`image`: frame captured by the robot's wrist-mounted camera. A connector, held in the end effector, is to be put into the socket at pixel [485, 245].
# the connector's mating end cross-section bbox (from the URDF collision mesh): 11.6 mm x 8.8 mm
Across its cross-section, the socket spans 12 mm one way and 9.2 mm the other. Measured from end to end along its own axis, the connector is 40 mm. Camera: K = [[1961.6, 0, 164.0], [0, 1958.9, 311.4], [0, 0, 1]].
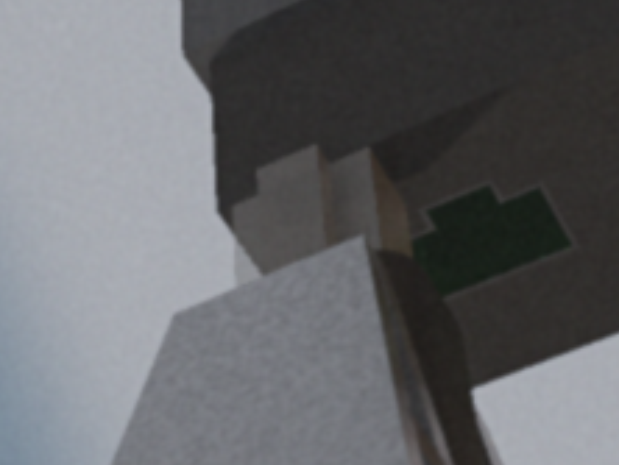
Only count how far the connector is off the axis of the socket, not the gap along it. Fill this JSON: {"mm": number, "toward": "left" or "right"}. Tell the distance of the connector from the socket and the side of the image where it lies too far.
{"mm": 12.3, "toward": "left"}
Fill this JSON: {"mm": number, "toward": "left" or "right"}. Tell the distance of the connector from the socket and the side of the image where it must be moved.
{"mm": 12.3, "toward": "right"}
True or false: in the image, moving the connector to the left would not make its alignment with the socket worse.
False
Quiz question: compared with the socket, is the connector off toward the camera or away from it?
Toward it
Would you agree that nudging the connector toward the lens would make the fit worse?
Yes
